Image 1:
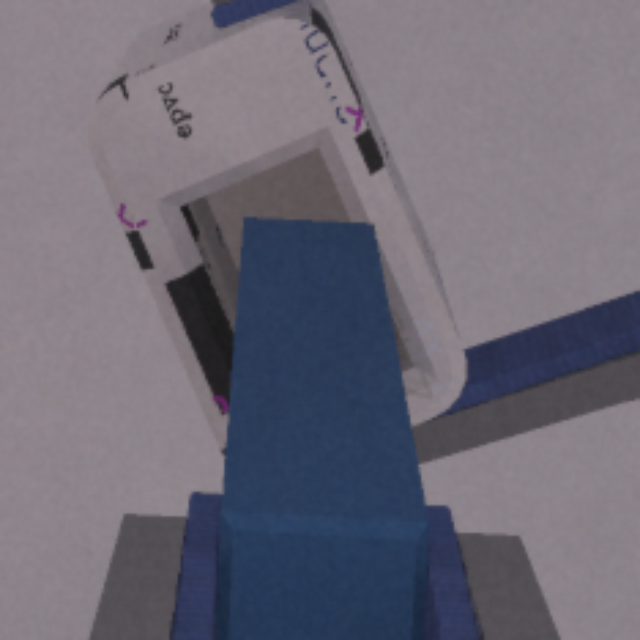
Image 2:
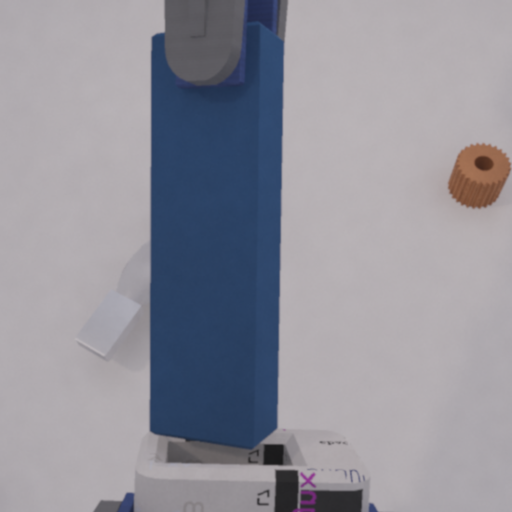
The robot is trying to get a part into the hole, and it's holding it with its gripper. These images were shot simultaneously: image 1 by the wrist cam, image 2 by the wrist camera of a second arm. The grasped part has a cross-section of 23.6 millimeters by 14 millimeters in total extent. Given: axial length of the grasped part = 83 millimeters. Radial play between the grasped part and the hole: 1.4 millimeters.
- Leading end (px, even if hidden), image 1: (303, 326)
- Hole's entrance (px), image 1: (296, 291)
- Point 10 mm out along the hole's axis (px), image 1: (297, 315)
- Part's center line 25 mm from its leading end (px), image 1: (306, 404)
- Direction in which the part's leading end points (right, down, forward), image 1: [0.03, -0.06, 1.00]
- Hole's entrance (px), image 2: (228, 446)
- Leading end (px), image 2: (214, 433)
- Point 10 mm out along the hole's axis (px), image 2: (230, 400)
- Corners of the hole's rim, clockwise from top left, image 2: (168, 432), (285, 435), (296, 462), (164, 459)
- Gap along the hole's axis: 2.6 mm
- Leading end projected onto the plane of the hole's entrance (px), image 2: (213, 445)
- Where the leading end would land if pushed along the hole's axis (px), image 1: (303, 320)
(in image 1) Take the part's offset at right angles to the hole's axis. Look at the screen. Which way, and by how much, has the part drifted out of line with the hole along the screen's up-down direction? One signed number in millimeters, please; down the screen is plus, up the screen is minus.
+3.2 mm
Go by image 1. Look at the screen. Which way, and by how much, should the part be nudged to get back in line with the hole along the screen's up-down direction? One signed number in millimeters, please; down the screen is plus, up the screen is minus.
-3.2 mm
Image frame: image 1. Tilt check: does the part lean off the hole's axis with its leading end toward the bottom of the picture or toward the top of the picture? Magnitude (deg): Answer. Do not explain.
1° up
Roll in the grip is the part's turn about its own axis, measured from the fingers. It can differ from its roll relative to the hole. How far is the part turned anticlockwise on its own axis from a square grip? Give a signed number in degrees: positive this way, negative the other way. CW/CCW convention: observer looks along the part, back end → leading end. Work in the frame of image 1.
0
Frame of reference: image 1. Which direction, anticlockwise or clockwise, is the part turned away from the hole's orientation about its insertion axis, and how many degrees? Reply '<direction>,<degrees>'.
clockwise,26
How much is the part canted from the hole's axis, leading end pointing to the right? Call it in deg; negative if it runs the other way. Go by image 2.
1
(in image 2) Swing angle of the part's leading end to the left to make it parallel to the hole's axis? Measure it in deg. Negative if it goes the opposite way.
1
